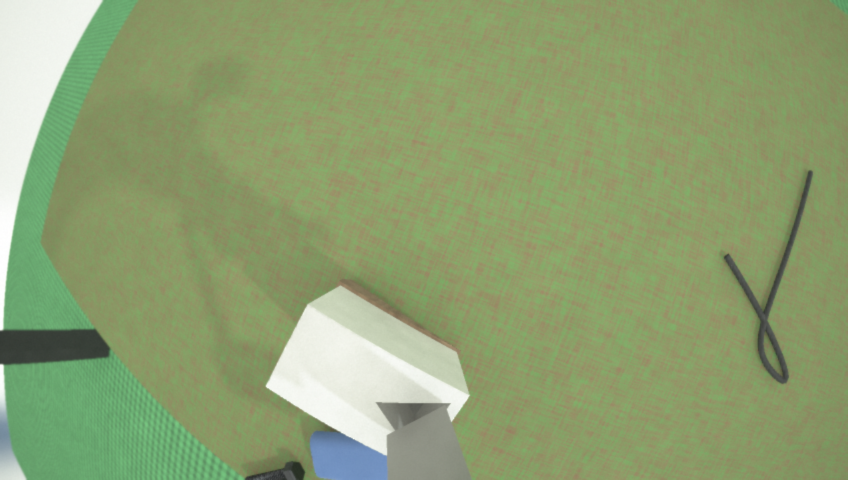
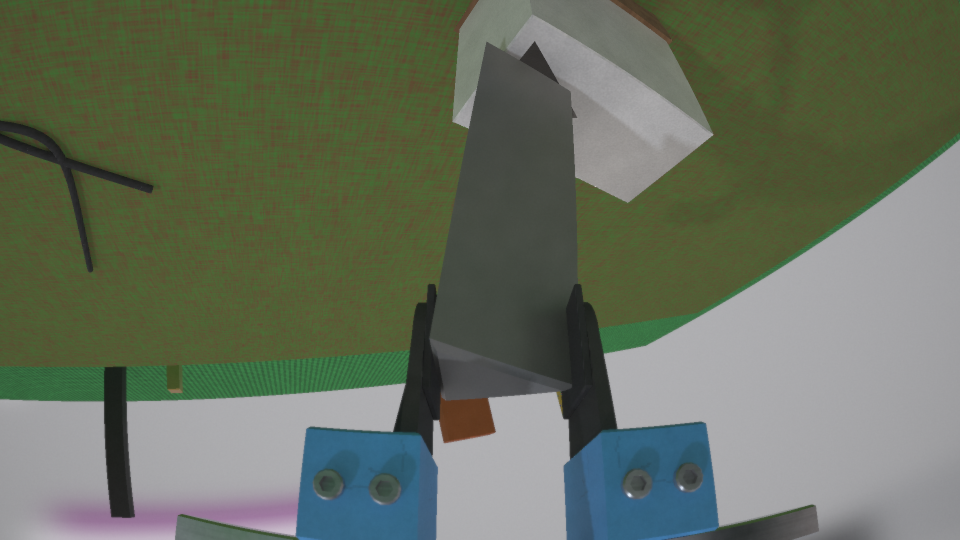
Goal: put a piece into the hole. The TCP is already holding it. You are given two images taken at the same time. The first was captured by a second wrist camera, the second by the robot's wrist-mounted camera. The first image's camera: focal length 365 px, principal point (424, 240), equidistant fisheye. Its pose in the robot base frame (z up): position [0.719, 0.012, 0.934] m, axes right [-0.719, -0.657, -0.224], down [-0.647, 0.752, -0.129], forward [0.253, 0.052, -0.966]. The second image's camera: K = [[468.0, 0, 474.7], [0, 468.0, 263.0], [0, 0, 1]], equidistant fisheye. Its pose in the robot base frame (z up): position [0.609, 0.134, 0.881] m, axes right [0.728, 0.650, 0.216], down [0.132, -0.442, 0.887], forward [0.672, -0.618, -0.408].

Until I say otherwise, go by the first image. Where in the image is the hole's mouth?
(413, 421)

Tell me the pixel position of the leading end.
(424, 432)

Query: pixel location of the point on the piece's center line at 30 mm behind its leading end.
(433, 472)

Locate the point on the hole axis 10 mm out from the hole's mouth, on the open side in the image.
(412, 432)

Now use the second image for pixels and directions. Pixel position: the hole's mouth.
(529, 93)

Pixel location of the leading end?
(514, 83)

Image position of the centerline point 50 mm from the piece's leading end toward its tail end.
(502, 205)

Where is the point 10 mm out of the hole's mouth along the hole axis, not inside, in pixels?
(532, 112)

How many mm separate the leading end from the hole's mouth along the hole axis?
2 mm

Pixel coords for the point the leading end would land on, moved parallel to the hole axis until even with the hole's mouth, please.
(514, 80)

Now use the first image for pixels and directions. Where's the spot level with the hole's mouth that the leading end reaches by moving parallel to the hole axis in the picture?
(424, 430)

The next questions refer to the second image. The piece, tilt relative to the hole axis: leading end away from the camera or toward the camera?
away

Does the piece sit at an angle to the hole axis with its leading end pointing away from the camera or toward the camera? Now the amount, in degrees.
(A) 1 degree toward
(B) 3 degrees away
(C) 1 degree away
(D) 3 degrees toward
B

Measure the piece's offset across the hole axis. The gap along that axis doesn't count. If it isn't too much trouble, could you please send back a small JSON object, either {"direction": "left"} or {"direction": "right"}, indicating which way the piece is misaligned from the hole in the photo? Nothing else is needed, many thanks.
{"direction": "left"}

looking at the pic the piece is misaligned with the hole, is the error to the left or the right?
to the left

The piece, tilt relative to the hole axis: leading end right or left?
right

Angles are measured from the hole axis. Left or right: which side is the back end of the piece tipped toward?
Left

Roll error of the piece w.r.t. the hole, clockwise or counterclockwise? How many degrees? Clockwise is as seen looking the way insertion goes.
counterclockwise, 30 degrees

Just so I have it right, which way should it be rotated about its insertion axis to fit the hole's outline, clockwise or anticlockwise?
Clockwise

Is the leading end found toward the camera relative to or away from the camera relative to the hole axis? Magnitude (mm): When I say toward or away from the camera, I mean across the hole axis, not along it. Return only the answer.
toward, 5 mm

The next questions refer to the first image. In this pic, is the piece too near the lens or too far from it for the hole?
Too far

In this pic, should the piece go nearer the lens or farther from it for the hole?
Nearer
